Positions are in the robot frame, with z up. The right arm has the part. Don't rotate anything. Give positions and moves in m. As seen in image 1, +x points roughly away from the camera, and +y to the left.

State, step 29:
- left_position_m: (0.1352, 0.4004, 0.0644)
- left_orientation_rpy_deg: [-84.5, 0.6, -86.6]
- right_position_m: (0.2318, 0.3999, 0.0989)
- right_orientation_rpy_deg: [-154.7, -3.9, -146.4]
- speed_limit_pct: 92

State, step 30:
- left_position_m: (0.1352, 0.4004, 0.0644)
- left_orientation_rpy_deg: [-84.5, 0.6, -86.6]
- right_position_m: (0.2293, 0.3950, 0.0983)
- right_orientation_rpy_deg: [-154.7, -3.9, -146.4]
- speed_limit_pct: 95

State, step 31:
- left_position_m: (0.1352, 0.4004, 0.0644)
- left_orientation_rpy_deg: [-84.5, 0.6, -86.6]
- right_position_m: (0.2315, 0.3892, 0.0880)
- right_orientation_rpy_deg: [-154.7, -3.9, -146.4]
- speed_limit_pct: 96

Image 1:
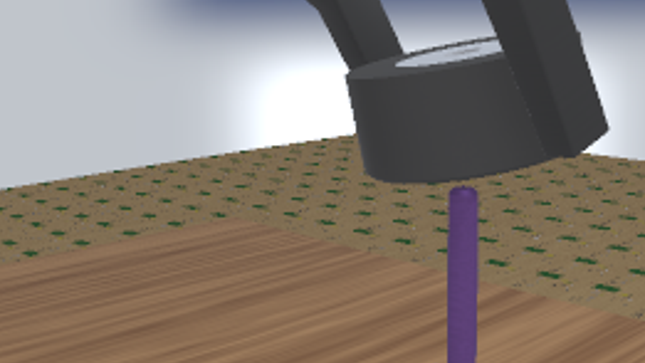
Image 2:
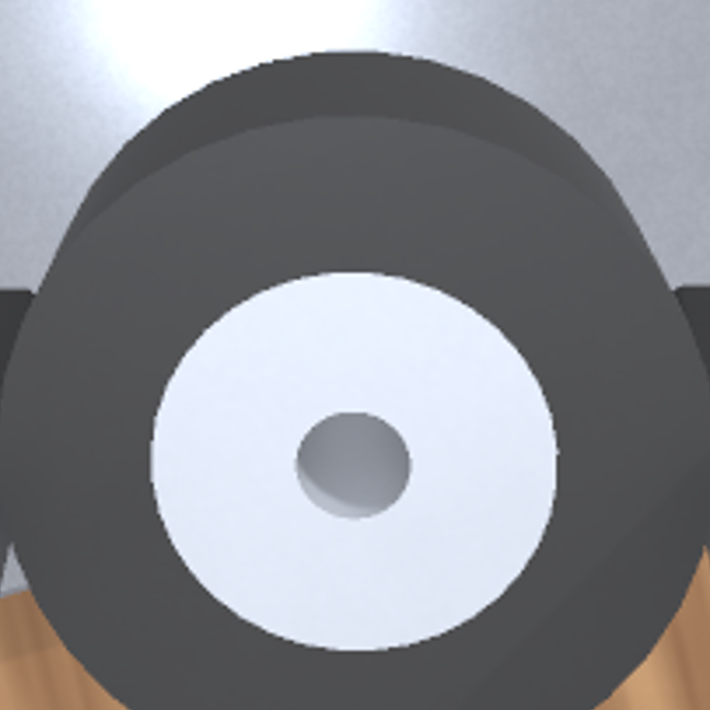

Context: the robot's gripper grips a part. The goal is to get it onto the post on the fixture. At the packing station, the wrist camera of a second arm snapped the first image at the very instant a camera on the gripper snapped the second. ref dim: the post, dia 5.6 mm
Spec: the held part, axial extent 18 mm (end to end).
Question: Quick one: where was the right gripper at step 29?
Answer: (0.2318, 0.3999, 0.0989)
